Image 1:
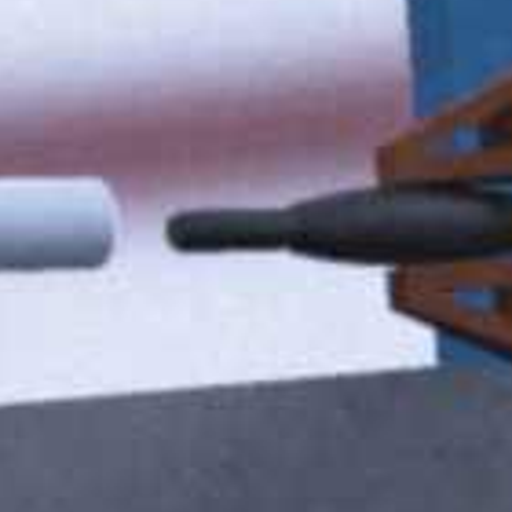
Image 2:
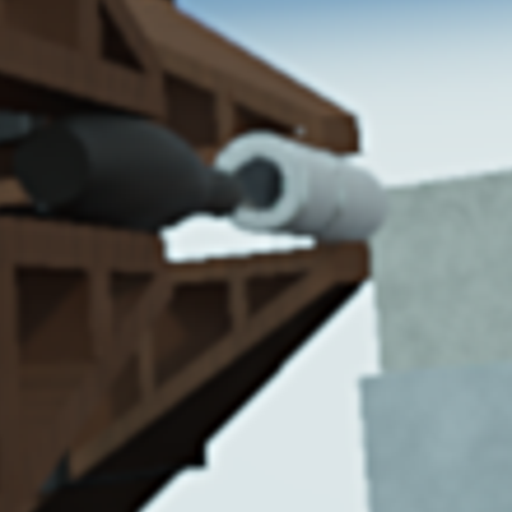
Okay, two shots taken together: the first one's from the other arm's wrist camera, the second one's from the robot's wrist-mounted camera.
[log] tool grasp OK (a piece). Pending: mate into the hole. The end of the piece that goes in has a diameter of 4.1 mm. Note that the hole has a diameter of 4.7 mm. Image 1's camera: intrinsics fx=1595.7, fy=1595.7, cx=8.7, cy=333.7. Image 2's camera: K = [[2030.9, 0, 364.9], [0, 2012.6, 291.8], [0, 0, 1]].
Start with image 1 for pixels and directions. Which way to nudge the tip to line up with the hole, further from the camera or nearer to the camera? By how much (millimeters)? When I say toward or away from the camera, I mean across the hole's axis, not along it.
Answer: Further, 1.5 mm
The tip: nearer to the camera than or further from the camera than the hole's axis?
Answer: Nearer
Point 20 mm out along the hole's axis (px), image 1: (292, 219)
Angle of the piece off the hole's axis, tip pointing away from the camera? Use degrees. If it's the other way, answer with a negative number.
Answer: 0
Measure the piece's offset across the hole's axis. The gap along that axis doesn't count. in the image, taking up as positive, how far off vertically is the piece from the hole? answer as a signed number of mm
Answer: -0.9 mm
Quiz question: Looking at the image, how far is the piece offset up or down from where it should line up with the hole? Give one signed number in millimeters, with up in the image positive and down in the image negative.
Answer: -0.9 mm
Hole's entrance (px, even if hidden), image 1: (100, 224)
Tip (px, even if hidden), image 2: (222, 195)
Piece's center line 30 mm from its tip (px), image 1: (447, 225)
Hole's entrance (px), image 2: (258, 185)
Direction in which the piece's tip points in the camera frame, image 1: [-0.93, 0.05, -0.36]
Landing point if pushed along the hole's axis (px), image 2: (242, 199)
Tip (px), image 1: (172, 232)
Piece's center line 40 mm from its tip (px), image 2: (52, 165)
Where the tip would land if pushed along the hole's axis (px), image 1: (107, 234)
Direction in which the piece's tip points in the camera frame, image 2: [0.18, 0.00, 0.98]
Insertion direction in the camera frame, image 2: [0.18, 0.00, 0.98]
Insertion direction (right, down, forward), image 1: [-0.93, 0.05, -0.36]
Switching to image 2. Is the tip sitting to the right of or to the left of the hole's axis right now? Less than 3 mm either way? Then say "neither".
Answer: neither
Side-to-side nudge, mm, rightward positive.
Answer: 1.3 mm
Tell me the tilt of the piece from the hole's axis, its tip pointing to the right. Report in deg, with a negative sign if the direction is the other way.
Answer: 0
